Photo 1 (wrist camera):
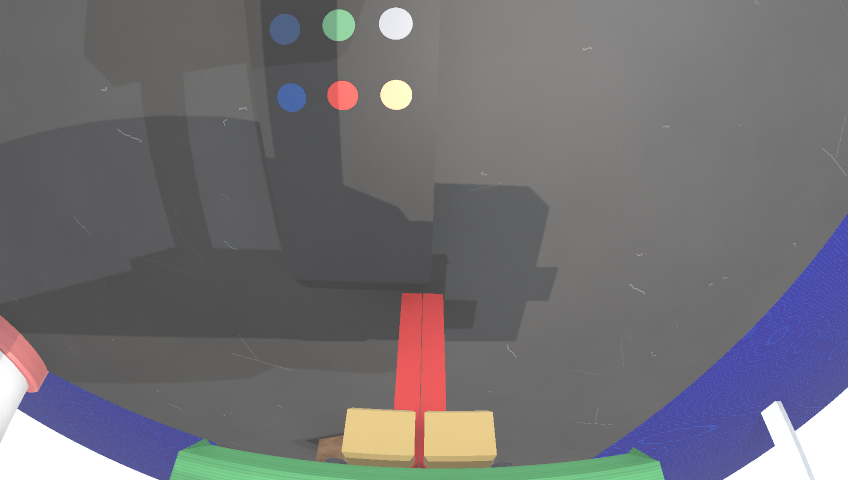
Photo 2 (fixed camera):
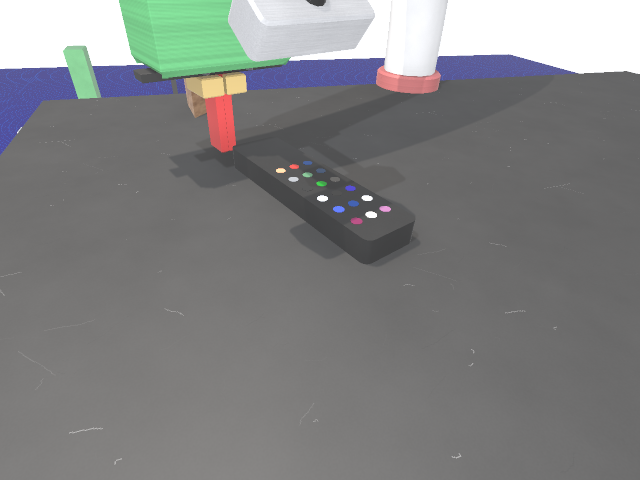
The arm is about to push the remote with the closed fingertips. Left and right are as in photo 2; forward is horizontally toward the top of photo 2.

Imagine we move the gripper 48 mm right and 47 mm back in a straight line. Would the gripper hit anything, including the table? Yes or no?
Yes
